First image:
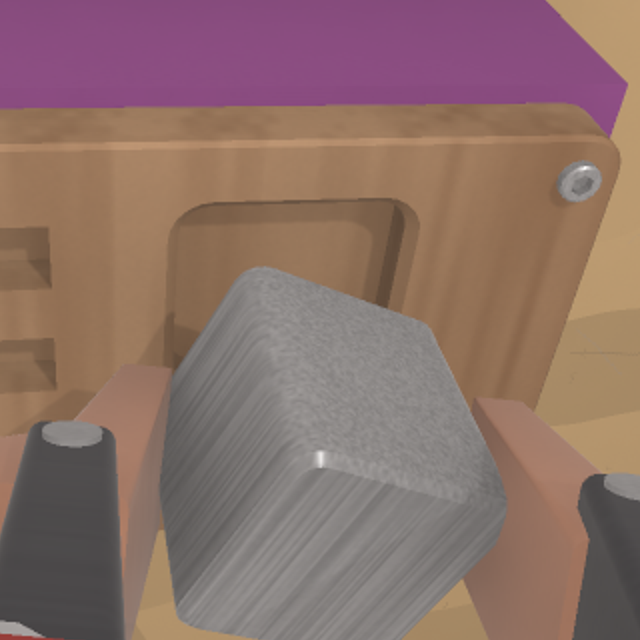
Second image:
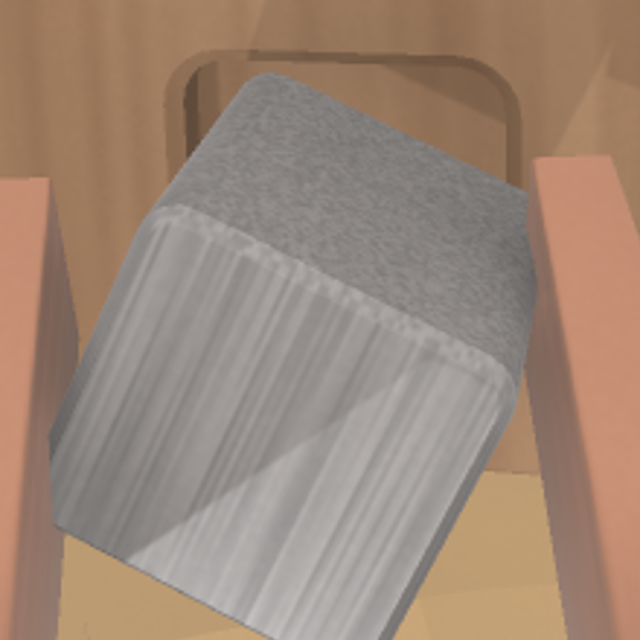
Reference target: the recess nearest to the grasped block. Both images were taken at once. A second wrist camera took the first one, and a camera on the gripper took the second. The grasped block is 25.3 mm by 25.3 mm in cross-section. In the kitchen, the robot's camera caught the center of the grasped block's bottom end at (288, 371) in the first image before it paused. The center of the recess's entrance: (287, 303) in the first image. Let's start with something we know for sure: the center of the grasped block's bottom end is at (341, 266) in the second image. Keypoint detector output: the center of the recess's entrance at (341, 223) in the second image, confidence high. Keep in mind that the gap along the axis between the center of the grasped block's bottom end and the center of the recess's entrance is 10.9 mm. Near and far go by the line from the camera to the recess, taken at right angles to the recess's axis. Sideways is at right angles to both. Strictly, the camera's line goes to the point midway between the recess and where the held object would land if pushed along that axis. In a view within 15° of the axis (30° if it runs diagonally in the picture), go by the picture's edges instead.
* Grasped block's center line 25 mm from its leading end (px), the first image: (342, 550)
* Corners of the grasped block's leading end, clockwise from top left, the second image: (262, 71), (546, 209), (418, 454), (152, 320)
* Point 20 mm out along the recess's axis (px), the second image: (292, 332)
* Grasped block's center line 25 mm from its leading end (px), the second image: (268, 431)
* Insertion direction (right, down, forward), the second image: [0.22, -0.24, 0.94]
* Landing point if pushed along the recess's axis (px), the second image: (365, 211)
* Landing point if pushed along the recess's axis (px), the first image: (270, 311)
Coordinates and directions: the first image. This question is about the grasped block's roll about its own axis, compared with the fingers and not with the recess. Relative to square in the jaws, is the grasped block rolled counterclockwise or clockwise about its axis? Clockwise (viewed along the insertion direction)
Clockwise
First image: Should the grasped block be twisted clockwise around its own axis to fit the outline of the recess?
No
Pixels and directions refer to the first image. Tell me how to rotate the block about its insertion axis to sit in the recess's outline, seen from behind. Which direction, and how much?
Counterclockwise, 25 degrees
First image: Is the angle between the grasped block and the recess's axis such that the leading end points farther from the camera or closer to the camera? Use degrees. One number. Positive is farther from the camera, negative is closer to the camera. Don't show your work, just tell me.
0
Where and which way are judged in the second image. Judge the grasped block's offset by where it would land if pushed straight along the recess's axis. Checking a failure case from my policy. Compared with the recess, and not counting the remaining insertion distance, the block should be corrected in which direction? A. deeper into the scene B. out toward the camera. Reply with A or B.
A
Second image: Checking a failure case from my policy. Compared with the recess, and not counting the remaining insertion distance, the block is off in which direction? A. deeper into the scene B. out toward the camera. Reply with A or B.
B
